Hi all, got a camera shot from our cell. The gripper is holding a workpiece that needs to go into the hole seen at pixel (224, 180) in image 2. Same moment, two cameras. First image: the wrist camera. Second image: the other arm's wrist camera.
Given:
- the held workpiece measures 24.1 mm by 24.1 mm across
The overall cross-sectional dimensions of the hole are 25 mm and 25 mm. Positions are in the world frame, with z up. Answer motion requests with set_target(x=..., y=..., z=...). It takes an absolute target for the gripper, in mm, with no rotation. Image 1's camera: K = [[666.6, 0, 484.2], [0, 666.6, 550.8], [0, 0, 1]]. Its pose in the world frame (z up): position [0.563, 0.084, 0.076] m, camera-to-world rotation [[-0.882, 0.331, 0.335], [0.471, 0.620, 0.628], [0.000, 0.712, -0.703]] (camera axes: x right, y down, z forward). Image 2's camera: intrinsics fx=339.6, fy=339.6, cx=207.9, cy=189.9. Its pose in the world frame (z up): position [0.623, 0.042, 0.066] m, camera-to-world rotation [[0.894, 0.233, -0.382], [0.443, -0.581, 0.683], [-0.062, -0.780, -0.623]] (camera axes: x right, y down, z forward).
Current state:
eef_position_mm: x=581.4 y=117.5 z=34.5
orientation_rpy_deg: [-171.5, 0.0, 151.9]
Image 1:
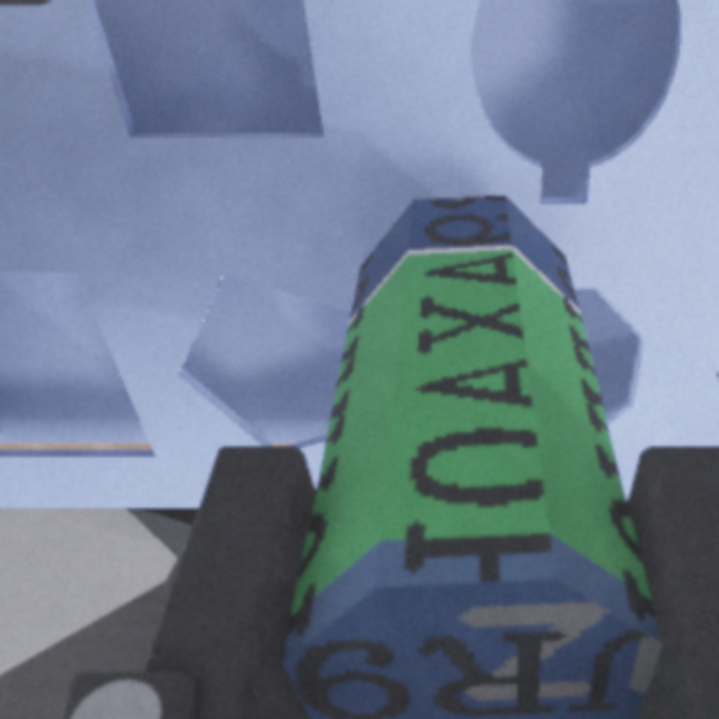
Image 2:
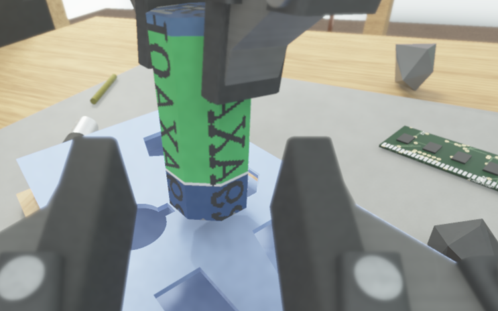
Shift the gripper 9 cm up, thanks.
set_target(x=581.4, y=117.5, z=124.5)
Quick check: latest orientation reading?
[-171.5, 0.0, 151.9]
